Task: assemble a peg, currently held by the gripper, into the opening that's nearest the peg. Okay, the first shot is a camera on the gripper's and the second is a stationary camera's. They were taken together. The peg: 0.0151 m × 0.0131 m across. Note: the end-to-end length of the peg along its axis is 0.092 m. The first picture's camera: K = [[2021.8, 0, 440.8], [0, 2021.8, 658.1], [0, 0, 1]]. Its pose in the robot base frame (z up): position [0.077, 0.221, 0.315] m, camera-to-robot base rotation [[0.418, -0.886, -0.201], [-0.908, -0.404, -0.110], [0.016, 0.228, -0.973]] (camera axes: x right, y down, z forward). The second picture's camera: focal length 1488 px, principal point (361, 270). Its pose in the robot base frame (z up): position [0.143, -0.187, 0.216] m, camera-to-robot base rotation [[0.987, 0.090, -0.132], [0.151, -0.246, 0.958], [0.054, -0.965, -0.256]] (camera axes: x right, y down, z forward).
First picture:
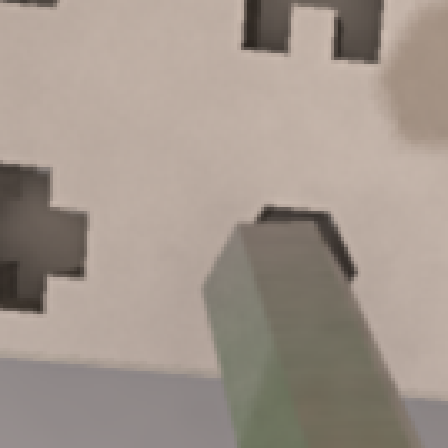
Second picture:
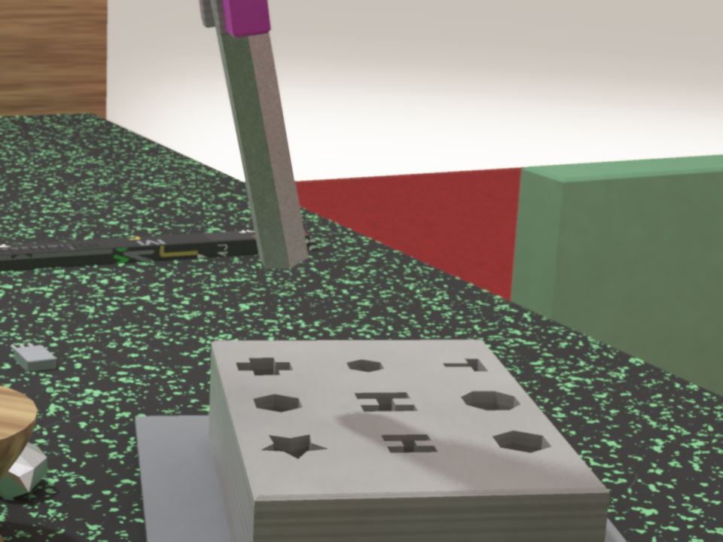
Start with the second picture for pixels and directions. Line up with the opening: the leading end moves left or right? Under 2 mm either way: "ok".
ok
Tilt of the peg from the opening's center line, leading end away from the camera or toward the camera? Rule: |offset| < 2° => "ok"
Away
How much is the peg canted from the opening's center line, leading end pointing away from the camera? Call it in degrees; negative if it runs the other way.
+12
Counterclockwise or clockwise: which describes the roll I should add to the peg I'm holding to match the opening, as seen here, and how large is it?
Clockwise, 6°.
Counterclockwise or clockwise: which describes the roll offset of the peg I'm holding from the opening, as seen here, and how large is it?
Counterclockwise, 6°.
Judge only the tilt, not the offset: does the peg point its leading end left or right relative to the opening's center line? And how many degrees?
Right, 11°
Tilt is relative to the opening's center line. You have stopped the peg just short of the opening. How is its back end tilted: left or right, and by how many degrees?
Left, 11°
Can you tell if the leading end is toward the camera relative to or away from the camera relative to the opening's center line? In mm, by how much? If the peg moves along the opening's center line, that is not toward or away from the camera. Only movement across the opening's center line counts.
Toward, 1 mm
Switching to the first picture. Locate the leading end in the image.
(275, 285)
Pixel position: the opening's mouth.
(293, 266)
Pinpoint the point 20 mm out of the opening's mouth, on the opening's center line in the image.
(283, 273)
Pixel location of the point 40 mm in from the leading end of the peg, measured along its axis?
(323, 424)
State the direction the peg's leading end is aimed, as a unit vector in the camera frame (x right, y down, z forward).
[-0.17, -0.45, 0.87]
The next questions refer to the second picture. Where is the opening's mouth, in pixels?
(277, 403)
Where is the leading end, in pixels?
(283, 257)
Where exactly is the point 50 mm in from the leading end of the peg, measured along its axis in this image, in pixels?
(254, 99)
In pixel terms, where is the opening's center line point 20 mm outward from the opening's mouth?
(280, 339)
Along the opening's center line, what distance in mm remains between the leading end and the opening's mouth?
46 mm
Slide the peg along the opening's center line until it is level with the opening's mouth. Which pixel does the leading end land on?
(277, 403)
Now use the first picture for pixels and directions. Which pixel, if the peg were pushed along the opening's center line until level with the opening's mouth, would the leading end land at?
(299, 267)
